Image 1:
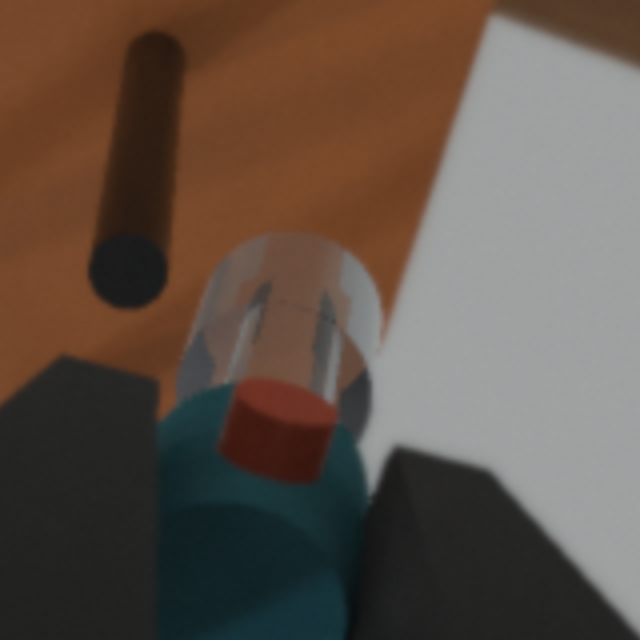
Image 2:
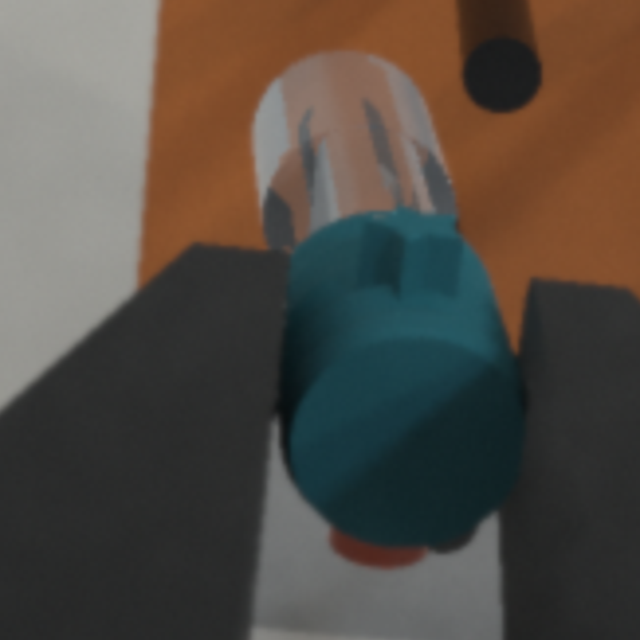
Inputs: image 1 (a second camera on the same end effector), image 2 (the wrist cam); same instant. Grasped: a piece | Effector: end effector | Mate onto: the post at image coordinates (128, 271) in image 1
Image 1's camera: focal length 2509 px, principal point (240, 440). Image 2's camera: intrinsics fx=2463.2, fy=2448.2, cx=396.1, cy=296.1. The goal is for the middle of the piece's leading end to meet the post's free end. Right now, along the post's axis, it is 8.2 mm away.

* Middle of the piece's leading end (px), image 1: (291, 317)
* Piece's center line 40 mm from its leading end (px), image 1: (235, 565)
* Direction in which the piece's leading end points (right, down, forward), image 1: [0.09, -0.35, 0.93]
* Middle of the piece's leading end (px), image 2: (341, 134)
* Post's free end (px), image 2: (502, 75)
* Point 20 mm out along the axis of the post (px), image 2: (515, 174)
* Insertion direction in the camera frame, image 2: [0.00, -0.38, 0.92]
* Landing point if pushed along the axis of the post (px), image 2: (344, 96)
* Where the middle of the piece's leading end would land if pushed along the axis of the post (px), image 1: (288, 276)

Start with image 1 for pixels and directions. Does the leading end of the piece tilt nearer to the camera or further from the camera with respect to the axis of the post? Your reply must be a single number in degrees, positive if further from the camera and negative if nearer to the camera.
1

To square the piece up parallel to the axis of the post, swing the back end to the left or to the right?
Right

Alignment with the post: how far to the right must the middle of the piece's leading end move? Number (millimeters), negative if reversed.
-10.8

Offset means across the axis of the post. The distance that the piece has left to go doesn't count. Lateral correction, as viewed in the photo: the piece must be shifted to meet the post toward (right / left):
Left

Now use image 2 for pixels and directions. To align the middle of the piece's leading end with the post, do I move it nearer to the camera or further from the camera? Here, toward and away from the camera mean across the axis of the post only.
Nearer

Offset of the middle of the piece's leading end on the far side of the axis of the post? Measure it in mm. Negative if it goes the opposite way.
1.1

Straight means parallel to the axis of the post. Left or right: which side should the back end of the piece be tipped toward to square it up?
Left

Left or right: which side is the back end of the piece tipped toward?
Right
